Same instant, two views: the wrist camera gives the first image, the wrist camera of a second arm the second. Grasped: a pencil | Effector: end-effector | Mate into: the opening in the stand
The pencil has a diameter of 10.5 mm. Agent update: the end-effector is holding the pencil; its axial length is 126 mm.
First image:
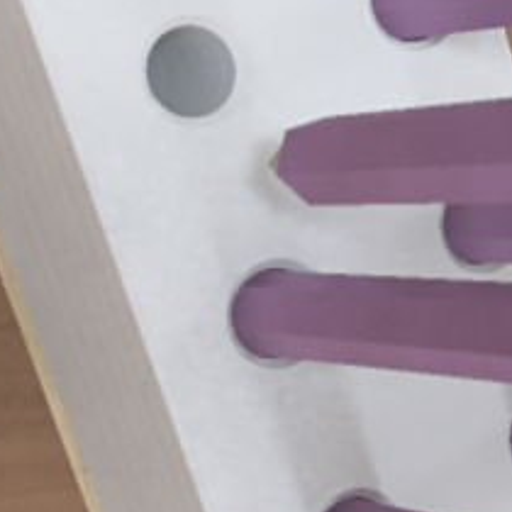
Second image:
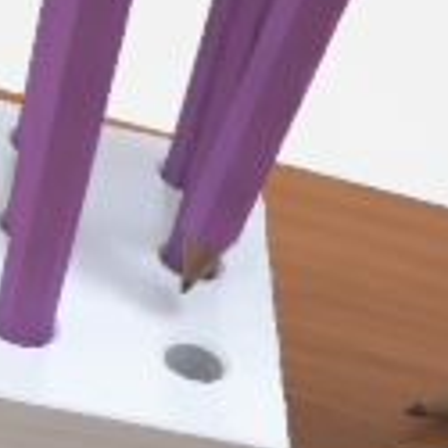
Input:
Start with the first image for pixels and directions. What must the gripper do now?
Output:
Tilt the pencil's tail end 5 degrees farther from the camera, pivoting on its leading end. Move the pencil 11.6 mm up in the image and 6.3 mm closer to the camera. Then push it straight in.
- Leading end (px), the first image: [272, 163]
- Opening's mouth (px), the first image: [196, 71]
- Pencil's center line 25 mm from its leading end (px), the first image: [363, 158]
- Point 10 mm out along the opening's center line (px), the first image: [236, 66]
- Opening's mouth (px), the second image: [195, 358]
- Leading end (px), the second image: [183, 291]
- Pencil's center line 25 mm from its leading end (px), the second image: [234, 175]
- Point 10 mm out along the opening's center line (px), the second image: [211, 312]
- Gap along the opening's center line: 4.5 mm
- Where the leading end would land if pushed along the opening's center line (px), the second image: [176, 312]
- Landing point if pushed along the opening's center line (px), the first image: [254, 164]
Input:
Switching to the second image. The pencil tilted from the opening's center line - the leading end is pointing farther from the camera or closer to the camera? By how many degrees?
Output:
1 degree farther
